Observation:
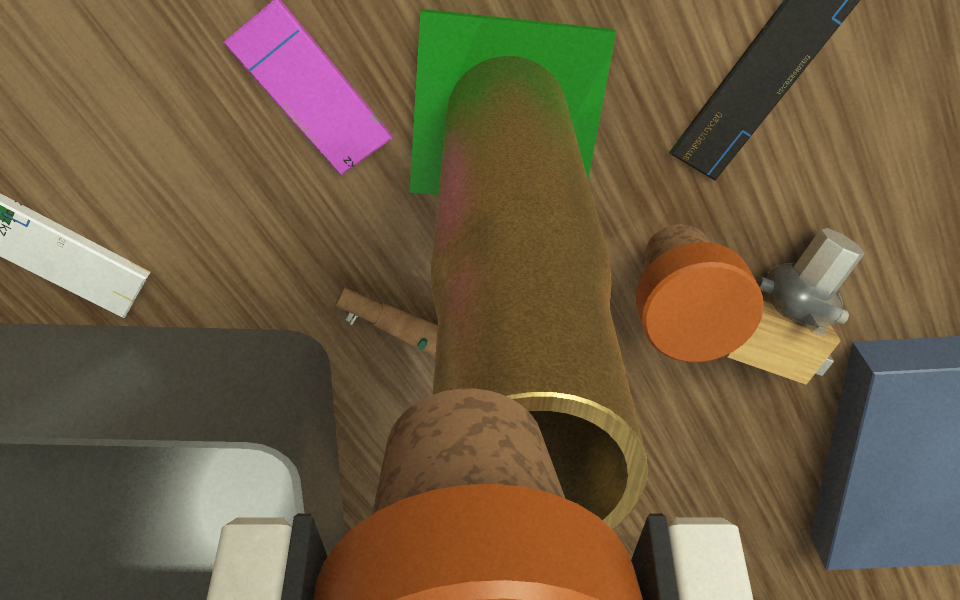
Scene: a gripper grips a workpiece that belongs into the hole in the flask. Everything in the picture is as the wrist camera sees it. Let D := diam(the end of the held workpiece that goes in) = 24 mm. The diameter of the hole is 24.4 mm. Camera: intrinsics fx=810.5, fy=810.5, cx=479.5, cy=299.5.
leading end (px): (464, 451)
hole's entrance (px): (536, 480)
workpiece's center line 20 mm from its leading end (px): (474, 574)
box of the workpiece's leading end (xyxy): [386, 388, 542, 508]
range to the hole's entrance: 11.2 cm
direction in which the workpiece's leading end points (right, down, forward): [-0.07, -0.51, 0.86]

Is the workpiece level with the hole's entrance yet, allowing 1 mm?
yes
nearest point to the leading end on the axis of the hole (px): (537, 485)
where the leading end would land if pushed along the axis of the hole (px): (465, 446)

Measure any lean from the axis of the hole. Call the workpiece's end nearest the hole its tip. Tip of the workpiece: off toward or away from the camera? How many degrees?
Away, 2°

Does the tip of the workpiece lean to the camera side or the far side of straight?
It leans to the far side, by 2°.

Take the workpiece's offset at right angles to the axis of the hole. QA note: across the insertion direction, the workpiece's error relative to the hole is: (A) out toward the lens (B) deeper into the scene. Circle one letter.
A
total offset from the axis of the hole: 11.4 mm
